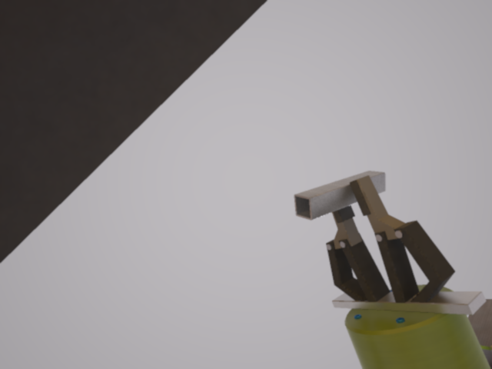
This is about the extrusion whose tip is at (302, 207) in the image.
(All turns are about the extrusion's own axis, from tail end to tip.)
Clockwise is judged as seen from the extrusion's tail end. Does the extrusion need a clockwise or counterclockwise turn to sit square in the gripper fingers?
Clockwise
